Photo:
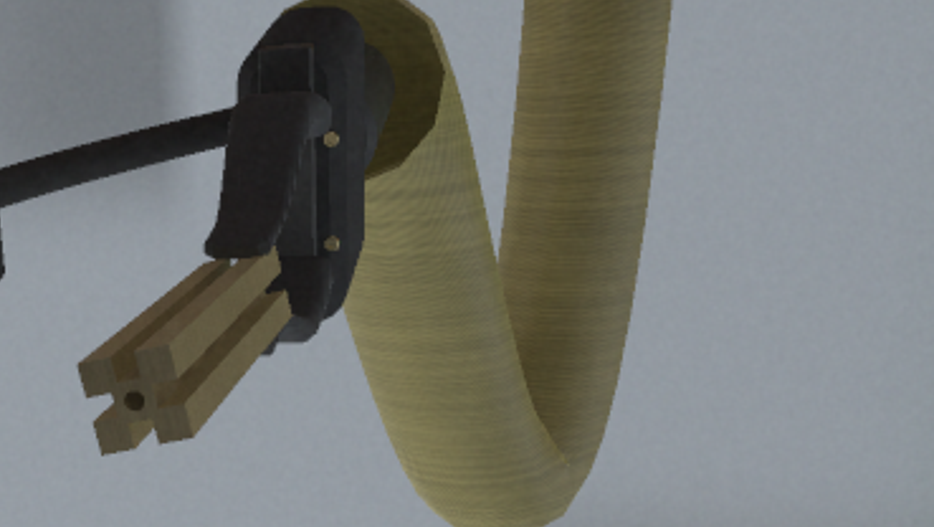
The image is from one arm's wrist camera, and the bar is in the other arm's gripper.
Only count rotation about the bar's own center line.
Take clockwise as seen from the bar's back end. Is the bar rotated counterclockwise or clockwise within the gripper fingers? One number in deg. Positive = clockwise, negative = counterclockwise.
13

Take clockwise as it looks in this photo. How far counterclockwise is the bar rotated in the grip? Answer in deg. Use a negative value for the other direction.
13

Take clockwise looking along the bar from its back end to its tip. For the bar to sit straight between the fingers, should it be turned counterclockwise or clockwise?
counterclockwise

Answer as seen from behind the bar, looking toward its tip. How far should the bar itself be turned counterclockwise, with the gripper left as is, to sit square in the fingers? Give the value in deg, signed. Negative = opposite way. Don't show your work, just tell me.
13

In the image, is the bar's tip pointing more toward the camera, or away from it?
toward
